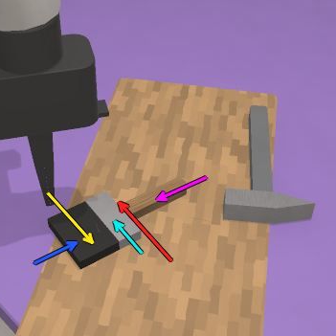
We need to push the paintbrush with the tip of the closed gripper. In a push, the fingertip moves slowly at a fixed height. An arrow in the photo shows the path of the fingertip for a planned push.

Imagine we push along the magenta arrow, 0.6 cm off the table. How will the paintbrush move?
It slides along with almost no turn.

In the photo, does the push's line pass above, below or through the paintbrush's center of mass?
Through it

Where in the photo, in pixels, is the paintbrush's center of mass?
(112, 219)
